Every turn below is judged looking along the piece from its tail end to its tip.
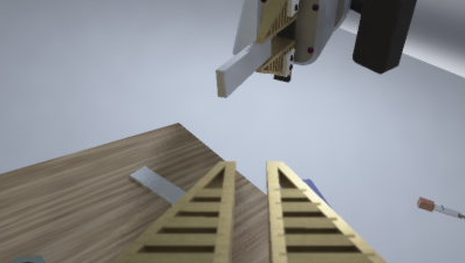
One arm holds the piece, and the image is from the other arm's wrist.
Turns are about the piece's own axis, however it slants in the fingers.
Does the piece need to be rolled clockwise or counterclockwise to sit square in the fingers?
Counterclockwise
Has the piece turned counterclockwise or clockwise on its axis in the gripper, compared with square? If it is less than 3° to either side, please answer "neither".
Clockwise
